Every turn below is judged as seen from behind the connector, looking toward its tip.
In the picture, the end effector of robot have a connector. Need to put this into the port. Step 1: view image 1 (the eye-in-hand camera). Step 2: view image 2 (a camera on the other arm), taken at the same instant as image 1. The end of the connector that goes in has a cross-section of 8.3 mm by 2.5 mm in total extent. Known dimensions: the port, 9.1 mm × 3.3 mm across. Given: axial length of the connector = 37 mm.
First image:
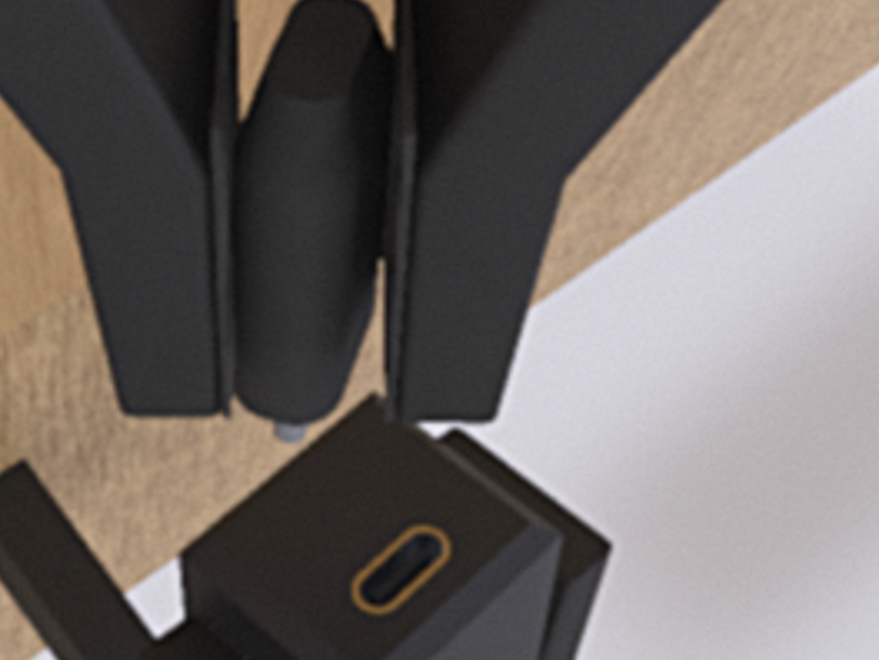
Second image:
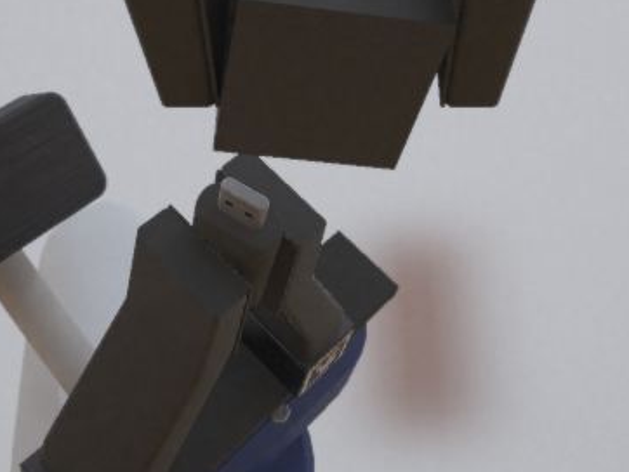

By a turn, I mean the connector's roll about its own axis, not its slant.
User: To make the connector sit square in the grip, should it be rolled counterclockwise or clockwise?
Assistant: Counterclockwise
